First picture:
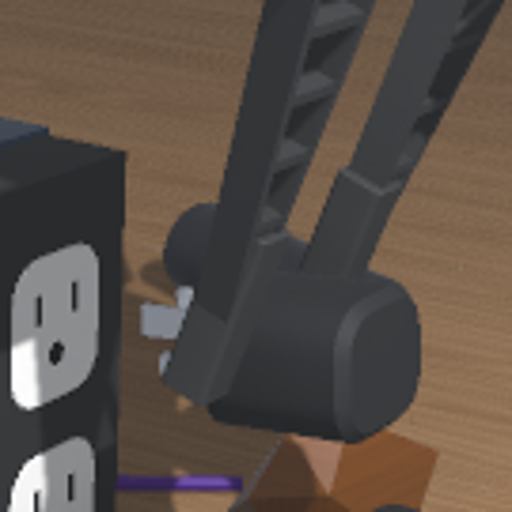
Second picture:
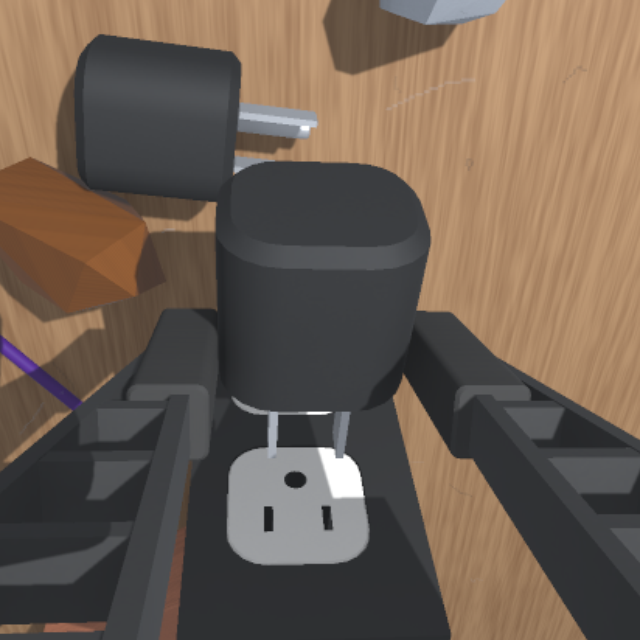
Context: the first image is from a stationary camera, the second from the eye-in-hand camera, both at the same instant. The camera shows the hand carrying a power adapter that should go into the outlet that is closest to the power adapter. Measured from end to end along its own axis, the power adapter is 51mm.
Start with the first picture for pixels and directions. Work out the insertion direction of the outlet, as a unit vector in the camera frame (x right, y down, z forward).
[-0.80, -0.26, 0.54]
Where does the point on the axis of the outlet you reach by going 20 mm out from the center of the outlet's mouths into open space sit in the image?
(135,347)
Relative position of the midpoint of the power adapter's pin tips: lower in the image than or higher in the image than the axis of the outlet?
higher
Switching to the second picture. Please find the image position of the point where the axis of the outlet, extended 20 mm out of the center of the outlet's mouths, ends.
(301,434)
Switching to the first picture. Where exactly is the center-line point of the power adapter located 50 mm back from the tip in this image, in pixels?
(380,364)
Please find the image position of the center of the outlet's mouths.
(56,326)
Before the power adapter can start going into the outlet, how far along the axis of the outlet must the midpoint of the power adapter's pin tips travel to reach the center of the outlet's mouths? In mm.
26.3 mm
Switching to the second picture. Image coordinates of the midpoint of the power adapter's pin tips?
(303,425)
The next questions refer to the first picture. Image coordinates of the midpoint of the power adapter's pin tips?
(162,335)
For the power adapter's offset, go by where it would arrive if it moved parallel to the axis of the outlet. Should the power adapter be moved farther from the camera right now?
Yes
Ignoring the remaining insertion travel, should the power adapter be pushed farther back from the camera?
Yes.
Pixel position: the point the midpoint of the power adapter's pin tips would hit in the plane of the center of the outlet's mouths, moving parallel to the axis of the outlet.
(57,308)
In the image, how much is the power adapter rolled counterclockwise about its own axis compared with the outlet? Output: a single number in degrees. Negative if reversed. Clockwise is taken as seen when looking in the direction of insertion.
0
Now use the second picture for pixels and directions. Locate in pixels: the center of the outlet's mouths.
(296,499)
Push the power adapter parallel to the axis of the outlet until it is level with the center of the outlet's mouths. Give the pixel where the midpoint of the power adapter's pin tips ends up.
(296,514)
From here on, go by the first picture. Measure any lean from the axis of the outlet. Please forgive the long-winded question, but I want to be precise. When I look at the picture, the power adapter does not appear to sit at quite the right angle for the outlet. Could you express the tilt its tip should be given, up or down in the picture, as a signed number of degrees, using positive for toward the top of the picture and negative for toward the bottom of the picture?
+6°
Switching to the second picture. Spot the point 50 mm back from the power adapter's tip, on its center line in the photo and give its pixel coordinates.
(322,208)
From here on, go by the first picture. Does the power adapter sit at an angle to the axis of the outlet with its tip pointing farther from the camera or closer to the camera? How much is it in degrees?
farther, 2°
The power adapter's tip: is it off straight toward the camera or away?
Away, by 2°.
